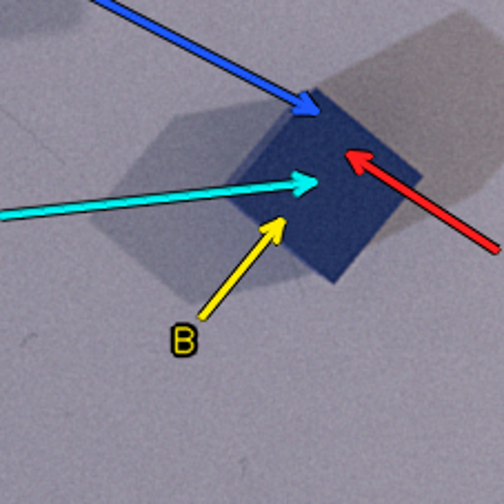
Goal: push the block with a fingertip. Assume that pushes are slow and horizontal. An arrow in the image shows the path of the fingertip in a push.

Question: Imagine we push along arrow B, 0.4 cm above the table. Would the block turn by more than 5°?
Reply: No
